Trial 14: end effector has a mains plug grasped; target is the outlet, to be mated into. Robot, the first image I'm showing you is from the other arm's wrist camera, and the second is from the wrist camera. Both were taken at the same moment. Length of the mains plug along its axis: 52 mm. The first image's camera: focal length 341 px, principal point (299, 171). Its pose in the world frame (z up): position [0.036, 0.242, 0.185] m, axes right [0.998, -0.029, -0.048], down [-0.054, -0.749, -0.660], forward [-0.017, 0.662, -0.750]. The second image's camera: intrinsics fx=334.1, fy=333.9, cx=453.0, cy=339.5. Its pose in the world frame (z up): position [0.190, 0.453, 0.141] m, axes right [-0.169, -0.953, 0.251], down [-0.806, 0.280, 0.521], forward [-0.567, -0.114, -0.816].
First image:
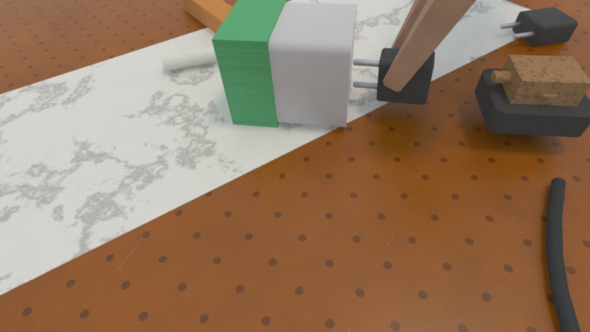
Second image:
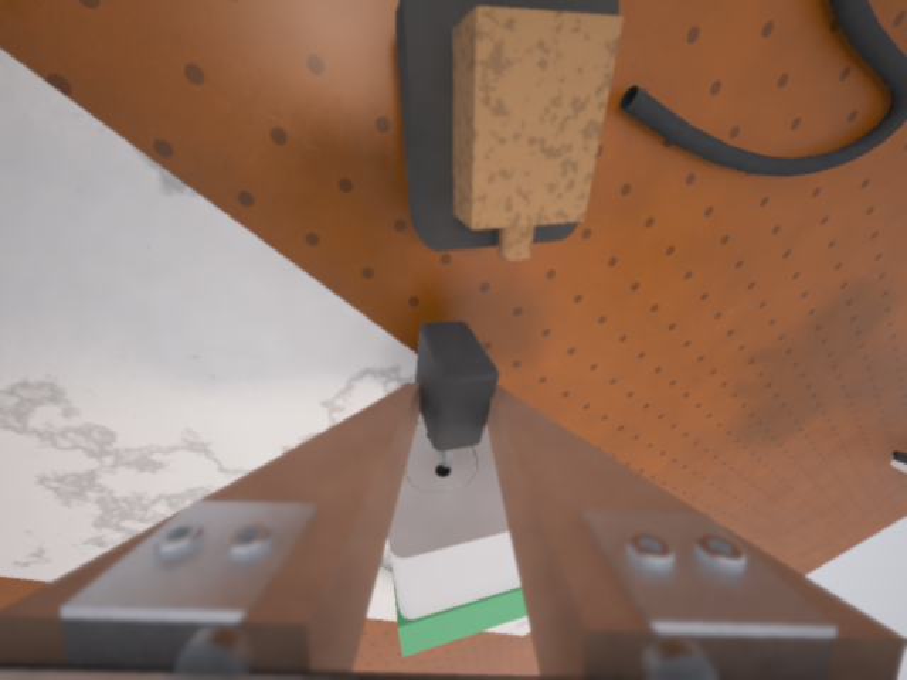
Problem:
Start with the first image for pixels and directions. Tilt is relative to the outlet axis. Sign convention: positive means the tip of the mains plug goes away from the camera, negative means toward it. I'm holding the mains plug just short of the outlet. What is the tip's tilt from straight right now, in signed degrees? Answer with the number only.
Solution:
7

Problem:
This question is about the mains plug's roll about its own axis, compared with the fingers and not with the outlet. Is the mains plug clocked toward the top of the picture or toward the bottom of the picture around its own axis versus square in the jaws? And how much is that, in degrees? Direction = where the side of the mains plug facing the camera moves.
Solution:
20° down

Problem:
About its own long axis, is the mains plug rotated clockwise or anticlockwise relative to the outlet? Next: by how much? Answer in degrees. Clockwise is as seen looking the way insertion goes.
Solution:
4° anticlockwise
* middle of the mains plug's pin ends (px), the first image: (353, 73)
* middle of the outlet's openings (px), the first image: (351, 70)
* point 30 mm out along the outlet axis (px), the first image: (394, 72)
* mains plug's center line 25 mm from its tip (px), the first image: (389, 75)
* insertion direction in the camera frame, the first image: [-0.99, -0.09, 0.14]
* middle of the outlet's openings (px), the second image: (438, 451)
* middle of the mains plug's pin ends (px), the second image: (439, 444)
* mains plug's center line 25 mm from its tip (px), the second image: (447, 402)
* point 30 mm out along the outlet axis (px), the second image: (437, 398)
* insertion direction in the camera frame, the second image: [-0.02, 0.85, 0.53]
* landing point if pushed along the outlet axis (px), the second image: (439, 447)
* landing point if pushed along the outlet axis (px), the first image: (350, 73)

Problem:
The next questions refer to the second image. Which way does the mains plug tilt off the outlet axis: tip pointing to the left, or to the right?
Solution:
left

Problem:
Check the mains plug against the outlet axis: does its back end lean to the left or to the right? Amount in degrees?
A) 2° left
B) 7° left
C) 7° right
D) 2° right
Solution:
C
